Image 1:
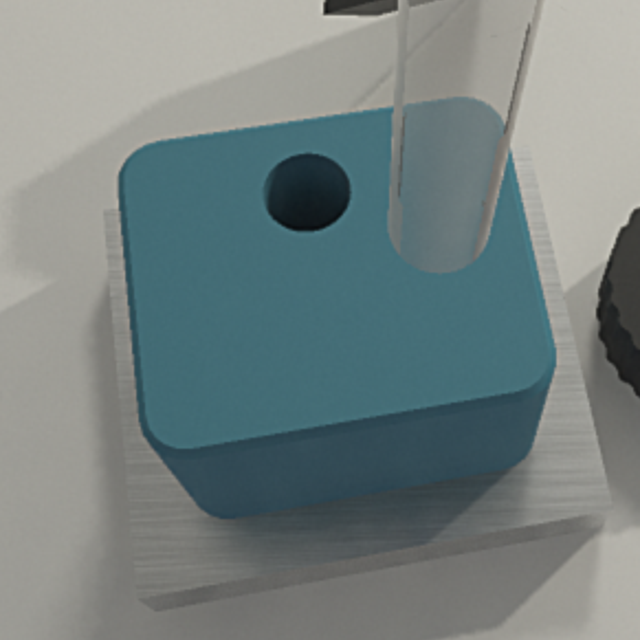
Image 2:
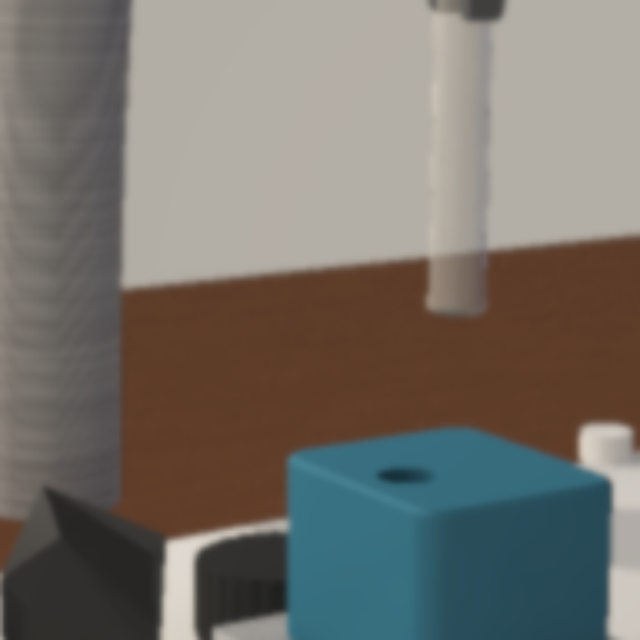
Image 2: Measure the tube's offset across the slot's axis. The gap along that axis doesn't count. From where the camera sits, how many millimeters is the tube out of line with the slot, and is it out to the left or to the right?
14.3 mm, to the right
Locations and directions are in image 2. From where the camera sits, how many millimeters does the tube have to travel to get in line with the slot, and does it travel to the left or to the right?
14.3 mm, to the left
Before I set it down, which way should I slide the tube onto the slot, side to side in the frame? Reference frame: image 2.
Left
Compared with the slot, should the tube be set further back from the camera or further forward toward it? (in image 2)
Further forward
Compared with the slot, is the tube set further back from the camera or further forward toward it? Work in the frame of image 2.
Further back
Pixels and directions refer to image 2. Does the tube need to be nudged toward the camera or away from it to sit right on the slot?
Toward it
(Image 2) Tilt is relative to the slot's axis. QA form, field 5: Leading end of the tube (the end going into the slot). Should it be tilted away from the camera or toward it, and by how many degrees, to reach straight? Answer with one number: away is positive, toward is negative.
3°
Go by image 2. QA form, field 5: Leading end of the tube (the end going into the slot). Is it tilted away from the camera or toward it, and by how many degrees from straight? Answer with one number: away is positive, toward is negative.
-3°
